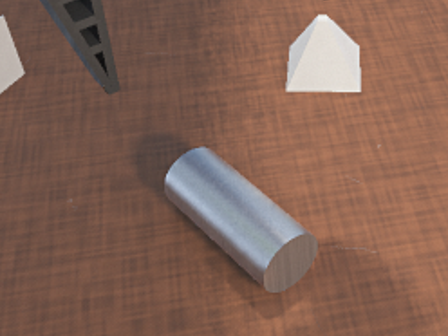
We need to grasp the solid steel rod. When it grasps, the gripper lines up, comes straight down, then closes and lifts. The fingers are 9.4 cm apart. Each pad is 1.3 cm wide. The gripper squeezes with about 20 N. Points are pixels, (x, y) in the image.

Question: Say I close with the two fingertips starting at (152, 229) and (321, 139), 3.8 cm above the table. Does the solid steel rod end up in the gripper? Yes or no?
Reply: No
